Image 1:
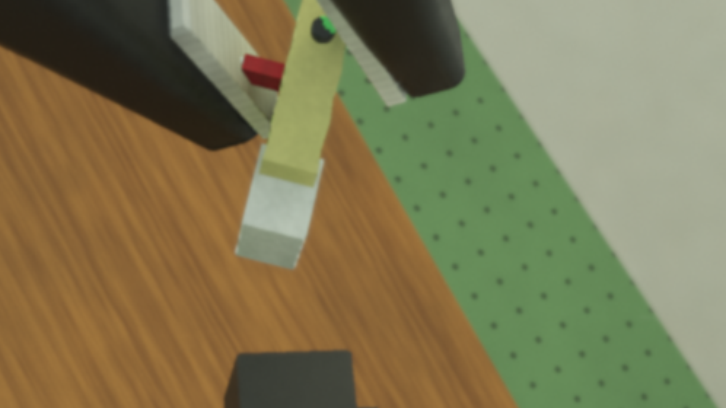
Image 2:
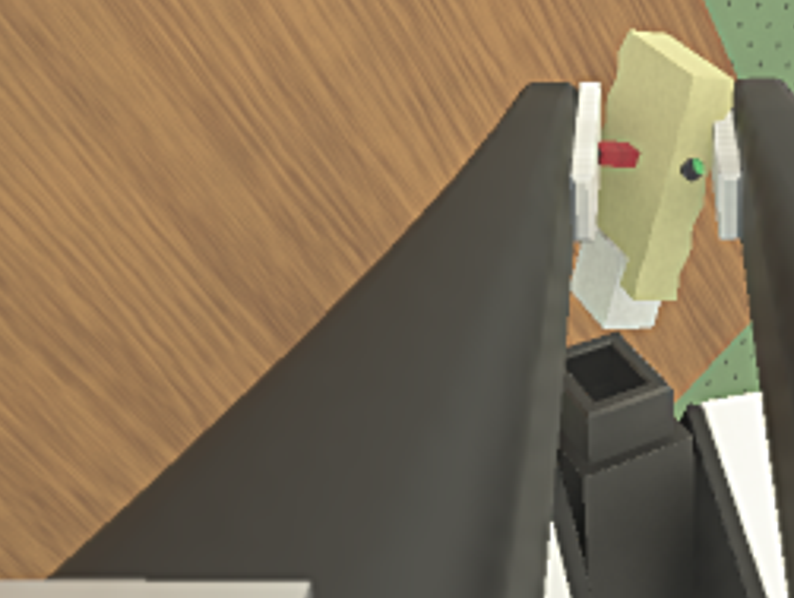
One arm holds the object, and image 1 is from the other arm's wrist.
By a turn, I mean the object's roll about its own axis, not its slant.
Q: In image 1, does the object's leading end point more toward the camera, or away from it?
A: Toward
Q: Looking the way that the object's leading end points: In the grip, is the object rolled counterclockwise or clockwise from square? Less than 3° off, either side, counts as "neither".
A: Counterclockwise
